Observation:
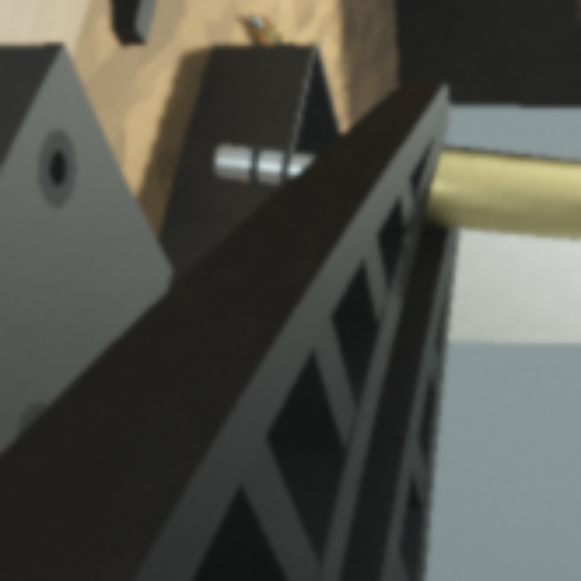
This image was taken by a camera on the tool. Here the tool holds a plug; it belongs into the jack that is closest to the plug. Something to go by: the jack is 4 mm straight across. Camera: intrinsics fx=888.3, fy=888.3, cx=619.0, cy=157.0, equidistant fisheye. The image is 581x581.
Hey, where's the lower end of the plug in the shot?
(216, 160)
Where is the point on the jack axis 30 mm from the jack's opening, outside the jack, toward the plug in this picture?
(303, 175)
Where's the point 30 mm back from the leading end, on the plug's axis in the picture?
(482, 190)
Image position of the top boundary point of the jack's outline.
(58, 150)
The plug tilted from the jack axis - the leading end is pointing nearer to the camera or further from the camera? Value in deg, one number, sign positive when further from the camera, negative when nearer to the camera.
-7
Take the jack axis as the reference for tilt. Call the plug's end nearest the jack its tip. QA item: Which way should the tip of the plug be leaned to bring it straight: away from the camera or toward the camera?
The tip should be leaned 7° away from the camera.
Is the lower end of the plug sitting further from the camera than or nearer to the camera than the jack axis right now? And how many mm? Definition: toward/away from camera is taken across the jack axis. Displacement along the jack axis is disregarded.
further, 3.1 mm
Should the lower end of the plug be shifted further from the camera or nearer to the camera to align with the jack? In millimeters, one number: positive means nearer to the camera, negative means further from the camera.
3.1
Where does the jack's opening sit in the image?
(57, 168)
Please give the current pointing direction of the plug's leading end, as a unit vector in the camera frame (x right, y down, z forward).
[-0.97, -0.11, -0.22]
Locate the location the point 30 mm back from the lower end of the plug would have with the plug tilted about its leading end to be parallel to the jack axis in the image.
(484, 166)
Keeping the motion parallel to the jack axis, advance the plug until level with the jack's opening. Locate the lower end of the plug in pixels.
(71, 157)
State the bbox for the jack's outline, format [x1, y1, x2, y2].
[49, 150, 66, 186]
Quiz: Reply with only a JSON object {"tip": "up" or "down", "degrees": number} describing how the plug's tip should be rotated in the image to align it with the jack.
{"tip": "down", "degrees": 5}
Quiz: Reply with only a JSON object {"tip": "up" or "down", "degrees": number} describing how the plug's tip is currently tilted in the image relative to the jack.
{"tip": "up", "degrees": 5}
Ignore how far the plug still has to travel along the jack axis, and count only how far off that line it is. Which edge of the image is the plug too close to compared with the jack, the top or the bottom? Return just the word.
top
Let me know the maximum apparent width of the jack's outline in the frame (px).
36 px
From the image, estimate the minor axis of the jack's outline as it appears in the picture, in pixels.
17 px
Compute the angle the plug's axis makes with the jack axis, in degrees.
9 deg
